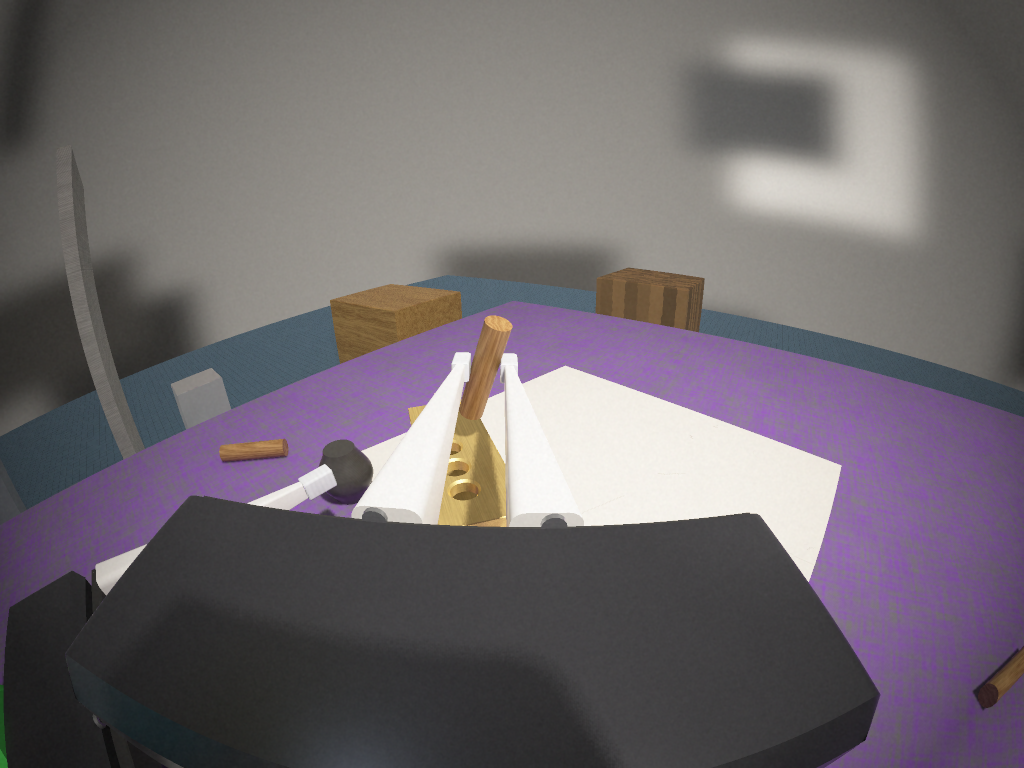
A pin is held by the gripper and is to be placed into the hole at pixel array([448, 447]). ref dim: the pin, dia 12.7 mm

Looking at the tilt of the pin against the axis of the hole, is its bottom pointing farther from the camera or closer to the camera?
farther

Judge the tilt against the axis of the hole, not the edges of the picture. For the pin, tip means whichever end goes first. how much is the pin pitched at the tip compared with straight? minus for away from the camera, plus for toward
-16°

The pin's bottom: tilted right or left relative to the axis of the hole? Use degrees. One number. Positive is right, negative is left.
-15

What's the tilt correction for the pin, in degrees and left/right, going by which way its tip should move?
15° right
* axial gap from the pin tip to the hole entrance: 16.7 mm

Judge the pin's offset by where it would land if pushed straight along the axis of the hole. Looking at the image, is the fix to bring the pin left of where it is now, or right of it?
The fix is to bring it left.

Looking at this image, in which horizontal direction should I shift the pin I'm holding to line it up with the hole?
To the left.
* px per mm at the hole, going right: 1.9
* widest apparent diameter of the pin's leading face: 25 px
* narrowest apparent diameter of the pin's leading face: 16 px
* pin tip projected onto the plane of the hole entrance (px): [473, 438]

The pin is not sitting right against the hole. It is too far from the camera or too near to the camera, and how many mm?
Too far from the camera, by 6.2 mm.
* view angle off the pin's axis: 48 degrees
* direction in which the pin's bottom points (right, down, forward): [-0.29, 0.76, 0.58]
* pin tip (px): [471, 411]
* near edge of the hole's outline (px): [449, 454]
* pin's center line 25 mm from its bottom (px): [482, 374]
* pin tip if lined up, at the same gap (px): [445, 419]
